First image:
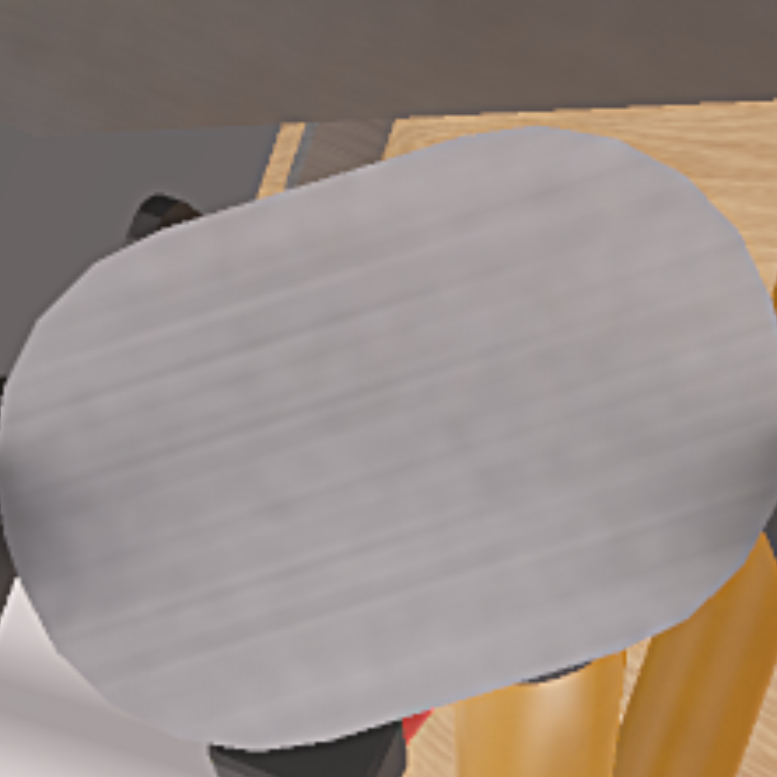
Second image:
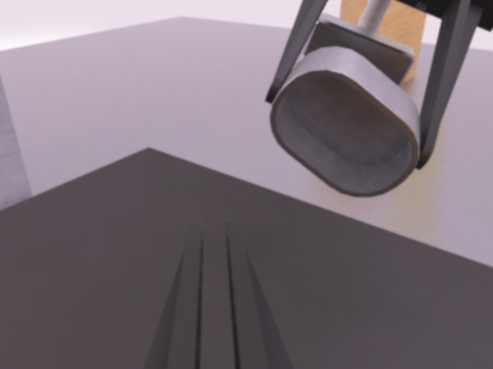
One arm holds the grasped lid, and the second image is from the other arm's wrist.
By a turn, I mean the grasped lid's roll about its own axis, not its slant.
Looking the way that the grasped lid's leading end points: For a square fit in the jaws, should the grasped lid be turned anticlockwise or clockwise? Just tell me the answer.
clockwise
